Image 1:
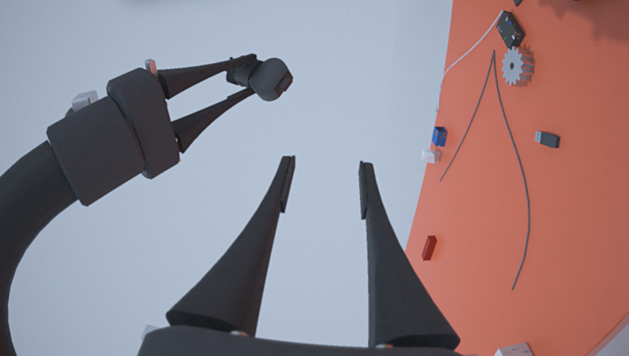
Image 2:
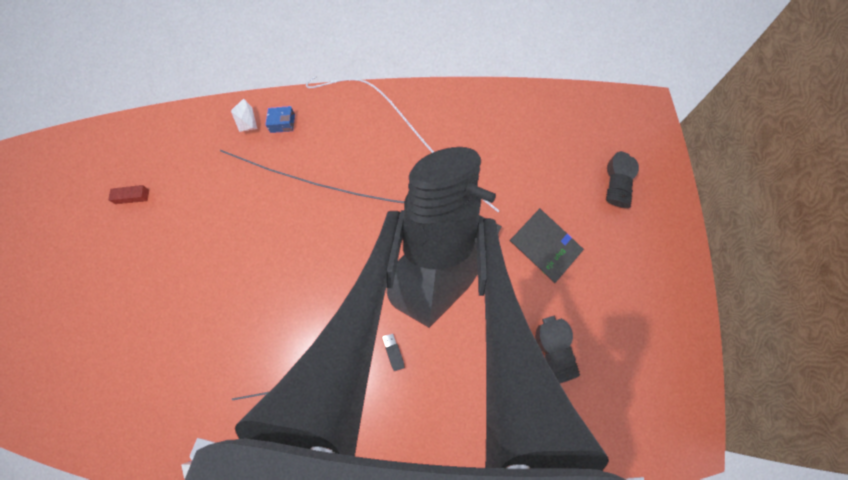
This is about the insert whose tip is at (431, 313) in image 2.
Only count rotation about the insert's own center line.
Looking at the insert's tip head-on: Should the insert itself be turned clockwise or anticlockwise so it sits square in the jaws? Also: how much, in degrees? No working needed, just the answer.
32° clockwise

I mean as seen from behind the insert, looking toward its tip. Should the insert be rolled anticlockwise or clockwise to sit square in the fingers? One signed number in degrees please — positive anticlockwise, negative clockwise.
+32

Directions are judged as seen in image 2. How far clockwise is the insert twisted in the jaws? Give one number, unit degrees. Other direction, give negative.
+32

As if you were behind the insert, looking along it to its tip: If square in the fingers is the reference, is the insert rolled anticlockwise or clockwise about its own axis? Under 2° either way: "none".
Clockwise
